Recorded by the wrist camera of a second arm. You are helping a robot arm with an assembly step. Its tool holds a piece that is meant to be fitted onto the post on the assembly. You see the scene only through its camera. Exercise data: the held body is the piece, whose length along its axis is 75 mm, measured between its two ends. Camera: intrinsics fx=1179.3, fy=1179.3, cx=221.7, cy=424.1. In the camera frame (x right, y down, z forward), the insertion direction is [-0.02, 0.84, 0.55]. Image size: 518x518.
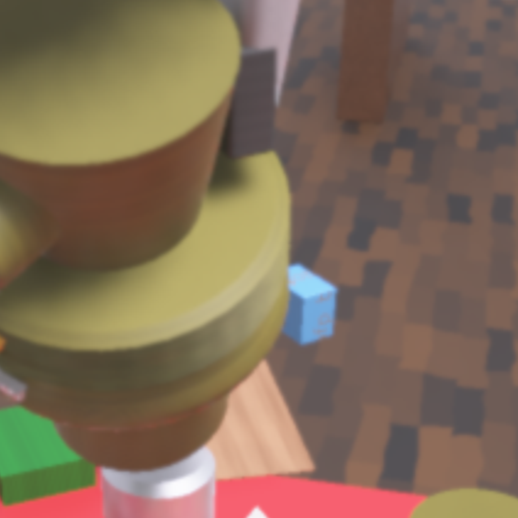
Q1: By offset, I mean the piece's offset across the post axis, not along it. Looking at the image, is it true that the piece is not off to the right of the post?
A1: Yes

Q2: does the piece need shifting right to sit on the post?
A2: yes

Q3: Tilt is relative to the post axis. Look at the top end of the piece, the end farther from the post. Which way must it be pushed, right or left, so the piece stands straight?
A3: Right

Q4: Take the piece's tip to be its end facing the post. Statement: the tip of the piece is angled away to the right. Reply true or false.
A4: true

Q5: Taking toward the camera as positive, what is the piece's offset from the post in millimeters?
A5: -1.7 mm

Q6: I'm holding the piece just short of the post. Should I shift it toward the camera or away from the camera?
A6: I should shift it toward the camera.

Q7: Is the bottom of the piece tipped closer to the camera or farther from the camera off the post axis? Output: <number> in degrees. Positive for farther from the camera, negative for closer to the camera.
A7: 23
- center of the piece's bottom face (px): [139, 396]
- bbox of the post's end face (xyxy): [110, 429, 204, 483]
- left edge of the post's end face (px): [110, 456]
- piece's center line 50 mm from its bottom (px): [108, 196]
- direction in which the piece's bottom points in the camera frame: [0.03, 0.55, 0.83]
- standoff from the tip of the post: 11.8 mm
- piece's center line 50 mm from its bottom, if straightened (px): [132, 121]
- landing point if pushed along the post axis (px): [140, 450]
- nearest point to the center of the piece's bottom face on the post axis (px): [157, 400]
